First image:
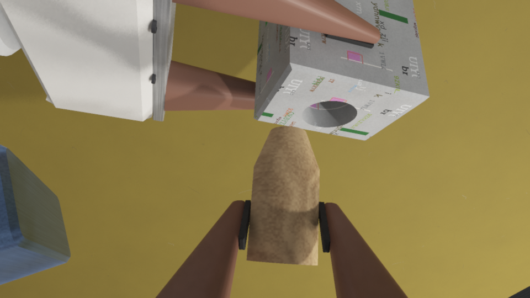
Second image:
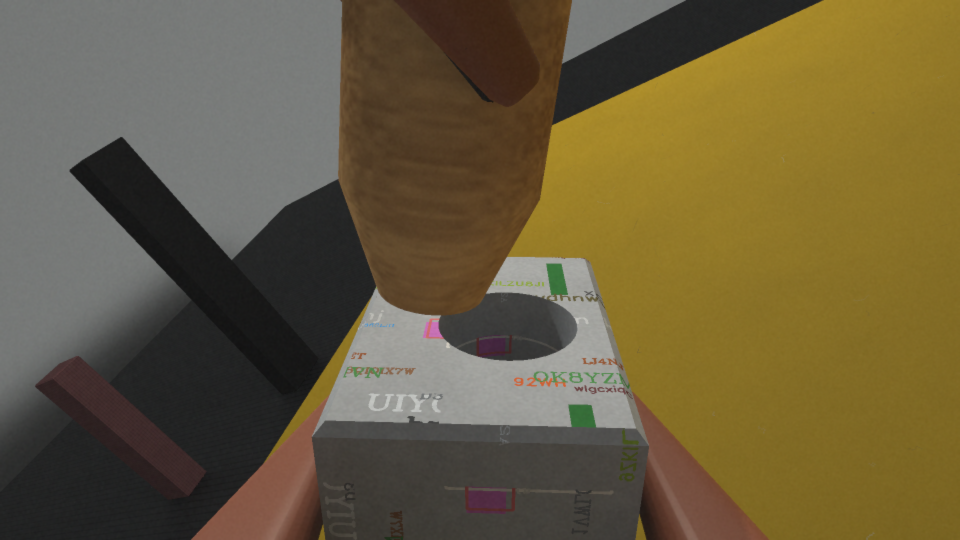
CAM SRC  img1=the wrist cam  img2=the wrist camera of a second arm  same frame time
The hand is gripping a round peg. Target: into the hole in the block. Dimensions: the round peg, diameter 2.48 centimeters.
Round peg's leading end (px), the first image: (288, 132)
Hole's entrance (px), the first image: (329, 115)
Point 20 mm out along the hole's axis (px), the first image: (330, 155)
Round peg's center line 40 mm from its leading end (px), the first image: (283, 237)
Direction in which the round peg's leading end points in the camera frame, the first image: [0.07, -0.95, 0.29]
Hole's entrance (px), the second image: (507, 323)
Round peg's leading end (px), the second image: (430, 290)
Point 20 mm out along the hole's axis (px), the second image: (510, 218)
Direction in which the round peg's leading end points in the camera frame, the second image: [-0.11, 0.91, 0.41]
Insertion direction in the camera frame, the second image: [0.00, 0.91, 0.41]
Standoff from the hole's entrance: 18.3 mm
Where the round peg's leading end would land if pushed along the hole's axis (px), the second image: (434, 403)
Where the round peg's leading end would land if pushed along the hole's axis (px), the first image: (288, 92)
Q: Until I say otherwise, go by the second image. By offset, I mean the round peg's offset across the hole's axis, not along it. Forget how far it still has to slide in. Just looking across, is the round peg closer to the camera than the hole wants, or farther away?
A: closer
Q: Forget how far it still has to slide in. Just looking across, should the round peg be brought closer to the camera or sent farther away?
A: farther away
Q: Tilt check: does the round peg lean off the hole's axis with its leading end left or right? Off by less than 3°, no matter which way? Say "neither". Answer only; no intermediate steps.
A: Left
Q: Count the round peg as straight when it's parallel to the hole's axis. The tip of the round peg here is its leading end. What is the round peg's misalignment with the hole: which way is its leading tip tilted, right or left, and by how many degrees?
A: Left, 6 degrees
